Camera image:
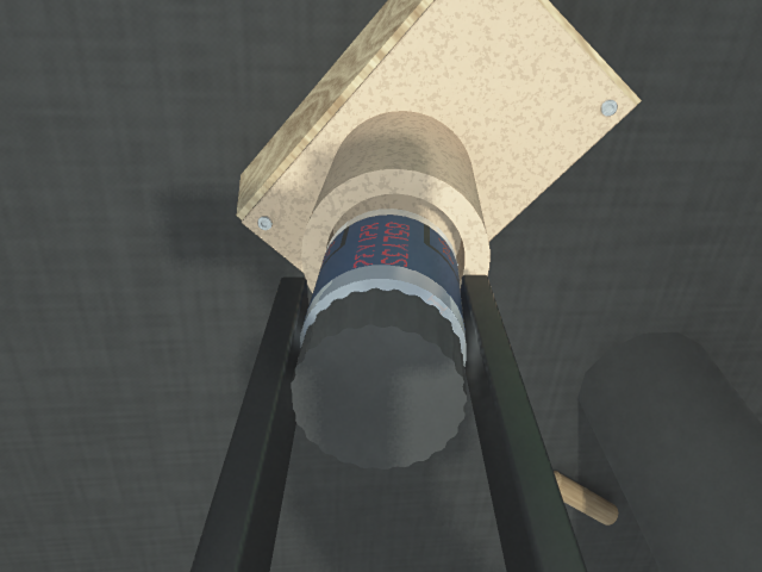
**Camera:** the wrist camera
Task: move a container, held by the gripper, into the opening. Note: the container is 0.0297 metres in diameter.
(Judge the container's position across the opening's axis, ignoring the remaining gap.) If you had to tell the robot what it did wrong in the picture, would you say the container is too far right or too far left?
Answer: I'd say it's too far left.
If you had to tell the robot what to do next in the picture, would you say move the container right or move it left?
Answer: I'd say move it right.
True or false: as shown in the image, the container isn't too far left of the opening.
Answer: False
